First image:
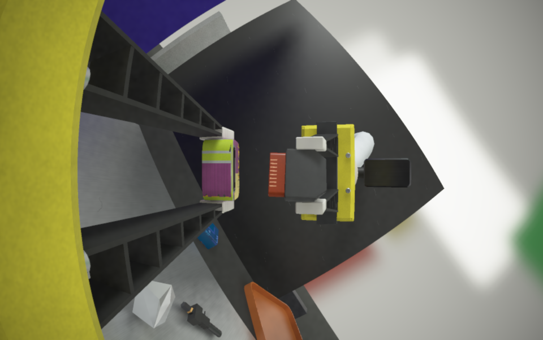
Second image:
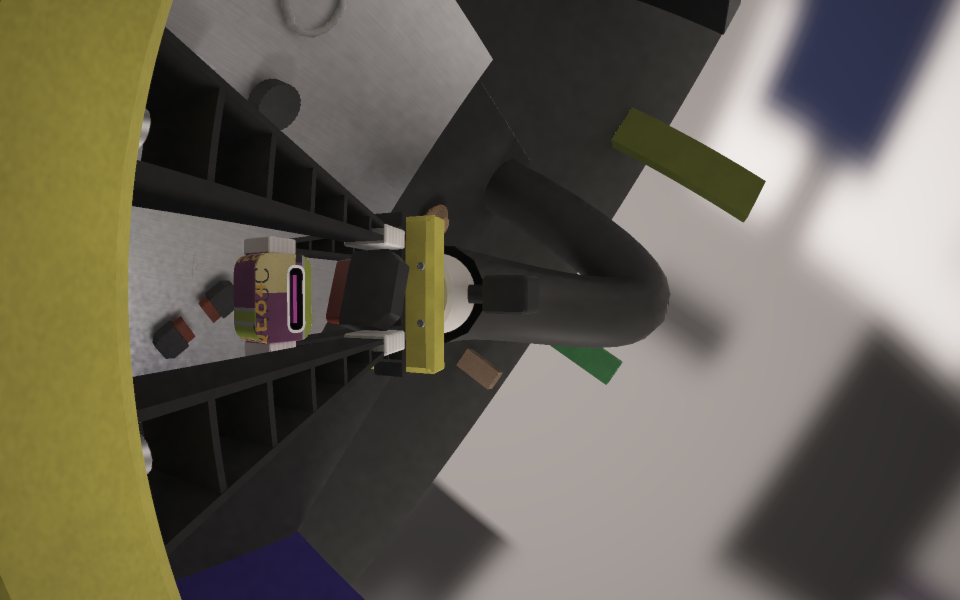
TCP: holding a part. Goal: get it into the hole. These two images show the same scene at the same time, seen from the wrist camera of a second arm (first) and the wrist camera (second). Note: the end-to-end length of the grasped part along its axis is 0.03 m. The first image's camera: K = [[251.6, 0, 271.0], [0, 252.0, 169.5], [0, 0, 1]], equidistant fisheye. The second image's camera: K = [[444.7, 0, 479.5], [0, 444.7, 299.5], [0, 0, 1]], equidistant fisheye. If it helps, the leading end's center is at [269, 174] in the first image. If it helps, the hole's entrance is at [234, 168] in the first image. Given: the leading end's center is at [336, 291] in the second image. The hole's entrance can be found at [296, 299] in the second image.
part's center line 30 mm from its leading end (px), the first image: [325, 176]
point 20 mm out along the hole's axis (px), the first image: [270, 168]
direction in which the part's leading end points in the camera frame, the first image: [-1.00, -0.03, 0.04]
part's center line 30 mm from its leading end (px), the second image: [399, 288]
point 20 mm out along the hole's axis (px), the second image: [329, 299]
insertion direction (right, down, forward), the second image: [-0.88, -0.01, 0.47]
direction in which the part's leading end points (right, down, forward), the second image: [-0.89, 0.02, 0.45]
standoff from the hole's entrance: 20 mm
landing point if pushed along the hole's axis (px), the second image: [303, 291]
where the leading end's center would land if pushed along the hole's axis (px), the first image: [233, 174]

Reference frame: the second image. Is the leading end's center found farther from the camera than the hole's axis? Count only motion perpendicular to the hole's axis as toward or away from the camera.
yes

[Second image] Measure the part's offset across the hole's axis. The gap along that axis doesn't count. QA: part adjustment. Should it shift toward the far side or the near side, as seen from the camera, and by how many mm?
Near side, 4 mm

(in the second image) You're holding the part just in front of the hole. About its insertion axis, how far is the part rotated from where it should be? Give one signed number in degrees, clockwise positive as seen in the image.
+18°

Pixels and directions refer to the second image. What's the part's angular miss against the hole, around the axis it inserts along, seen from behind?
18 degrees clockwise

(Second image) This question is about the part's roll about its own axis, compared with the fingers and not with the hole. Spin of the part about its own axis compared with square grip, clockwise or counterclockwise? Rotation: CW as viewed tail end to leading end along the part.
clockwise

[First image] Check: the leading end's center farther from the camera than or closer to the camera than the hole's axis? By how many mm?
closer, 4 mm

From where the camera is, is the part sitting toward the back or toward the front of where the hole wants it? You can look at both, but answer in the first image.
front
